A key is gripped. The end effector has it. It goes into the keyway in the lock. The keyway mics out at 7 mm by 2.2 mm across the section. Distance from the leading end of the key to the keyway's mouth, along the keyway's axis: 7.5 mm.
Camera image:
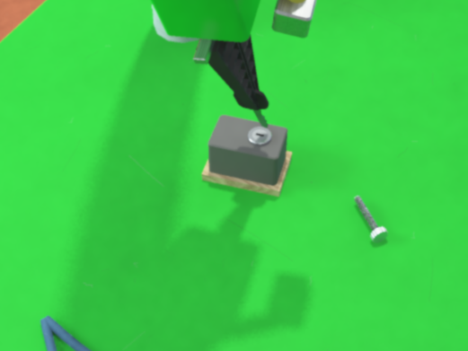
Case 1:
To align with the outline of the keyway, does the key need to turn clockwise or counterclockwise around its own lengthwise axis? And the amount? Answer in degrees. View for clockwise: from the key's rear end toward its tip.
Unclear from this view: probably between 22.0° clockwise and 18.0° counterclockwise. A closer look or another angle would help.
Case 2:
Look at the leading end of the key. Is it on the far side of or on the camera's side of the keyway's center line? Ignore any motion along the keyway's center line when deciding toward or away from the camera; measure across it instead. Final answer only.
far side
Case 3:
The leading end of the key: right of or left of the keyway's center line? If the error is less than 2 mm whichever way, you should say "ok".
right
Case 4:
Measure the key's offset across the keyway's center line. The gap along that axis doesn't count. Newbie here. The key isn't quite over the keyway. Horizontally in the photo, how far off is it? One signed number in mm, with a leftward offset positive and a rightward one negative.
-5.5 mm
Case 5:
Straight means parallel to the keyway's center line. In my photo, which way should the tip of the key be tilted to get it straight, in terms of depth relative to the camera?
Toward the camera
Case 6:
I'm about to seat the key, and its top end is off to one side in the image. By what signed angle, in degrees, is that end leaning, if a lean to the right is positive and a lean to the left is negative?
-17.3°
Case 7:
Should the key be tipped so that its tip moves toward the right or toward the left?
Its tip should move toward the left.
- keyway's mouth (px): (259, 134)
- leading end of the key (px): (266, 126)
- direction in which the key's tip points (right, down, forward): [0.21, 0.58, 0.78]
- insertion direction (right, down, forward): [-0.08, 0.76, 0.64]
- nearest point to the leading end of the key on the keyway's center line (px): (260, 128)
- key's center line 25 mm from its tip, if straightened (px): (267, 106)
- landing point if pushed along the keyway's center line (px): (266, 133)
